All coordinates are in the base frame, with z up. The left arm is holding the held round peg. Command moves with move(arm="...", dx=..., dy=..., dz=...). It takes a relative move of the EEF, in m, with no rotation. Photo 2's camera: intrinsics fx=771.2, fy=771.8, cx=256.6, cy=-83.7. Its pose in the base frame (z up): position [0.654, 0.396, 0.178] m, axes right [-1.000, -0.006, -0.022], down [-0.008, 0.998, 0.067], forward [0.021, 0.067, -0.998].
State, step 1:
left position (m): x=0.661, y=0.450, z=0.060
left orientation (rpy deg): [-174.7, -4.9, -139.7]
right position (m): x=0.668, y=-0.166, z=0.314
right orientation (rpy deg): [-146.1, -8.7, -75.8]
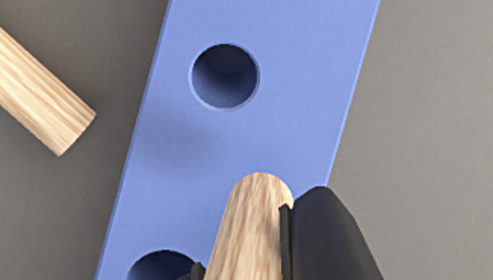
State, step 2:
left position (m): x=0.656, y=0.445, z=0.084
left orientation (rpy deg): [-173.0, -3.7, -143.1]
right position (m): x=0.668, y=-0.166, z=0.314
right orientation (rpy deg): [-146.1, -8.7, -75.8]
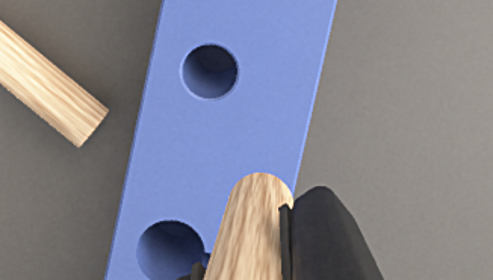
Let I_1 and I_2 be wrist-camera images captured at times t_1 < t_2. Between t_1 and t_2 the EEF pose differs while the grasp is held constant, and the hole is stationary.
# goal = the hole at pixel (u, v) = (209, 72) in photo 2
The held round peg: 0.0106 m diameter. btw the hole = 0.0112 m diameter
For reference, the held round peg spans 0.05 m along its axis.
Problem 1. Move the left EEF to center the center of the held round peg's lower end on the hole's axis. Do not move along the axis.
move(arm="left", dx=0.011, dy=-0.013, dz=0.000)
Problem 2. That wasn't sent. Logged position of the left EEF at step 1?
x=0.661, y=0.450, z=0.060
